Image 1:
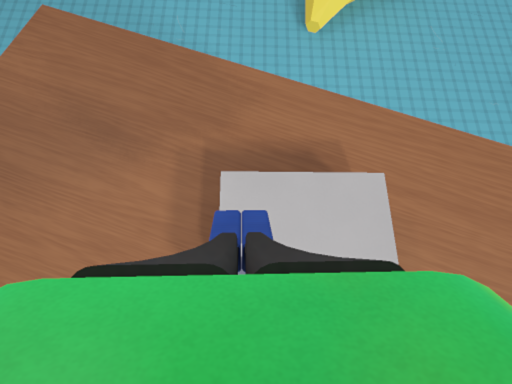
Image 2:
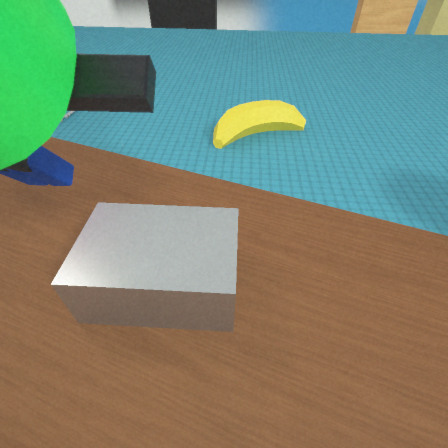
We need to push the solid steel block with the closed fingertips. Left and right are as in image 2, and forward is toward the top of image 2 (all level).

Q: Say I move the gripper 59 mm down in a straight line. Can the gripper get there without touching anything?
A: No.
